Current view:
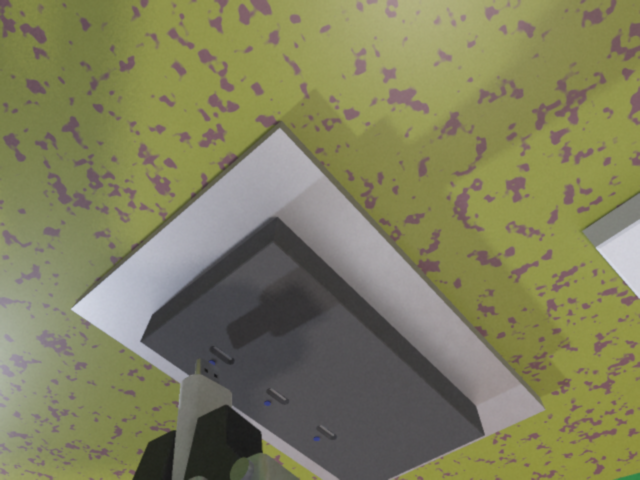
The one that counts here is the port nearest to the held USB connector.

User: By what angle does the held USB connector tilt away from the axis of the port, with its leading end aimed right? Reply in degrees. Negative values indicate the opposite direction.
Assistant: -11
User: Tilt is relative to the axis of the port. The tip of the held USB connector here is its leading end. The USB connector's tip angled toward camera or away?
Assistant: toward
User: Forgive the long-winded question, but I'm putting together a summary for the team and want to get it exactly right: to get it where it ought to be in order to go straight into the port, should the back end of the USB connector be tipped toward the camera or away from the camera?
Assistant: Toward
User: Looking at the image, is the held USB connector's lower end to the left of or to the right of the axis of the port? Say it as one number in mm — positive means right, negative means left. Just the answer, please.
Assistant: -3.1
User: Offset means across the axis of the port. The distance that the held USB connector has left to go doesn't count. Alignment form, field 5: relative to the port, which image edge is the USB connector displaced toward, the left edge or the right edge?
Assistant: Left edge
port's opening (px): (222, 355)
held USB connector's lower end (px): (208, 364)
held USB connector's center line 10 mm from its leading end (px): (206, 397)
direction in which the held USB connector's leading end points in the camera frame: [-0.13, -0.67, 0.74]
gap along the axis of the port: 4.2 mm
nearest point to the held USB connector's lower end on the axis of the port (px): (219, 366)
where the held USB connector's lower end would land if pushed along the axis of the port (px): (211, 353)
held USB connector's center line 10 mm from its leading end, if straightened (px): (200, 393)
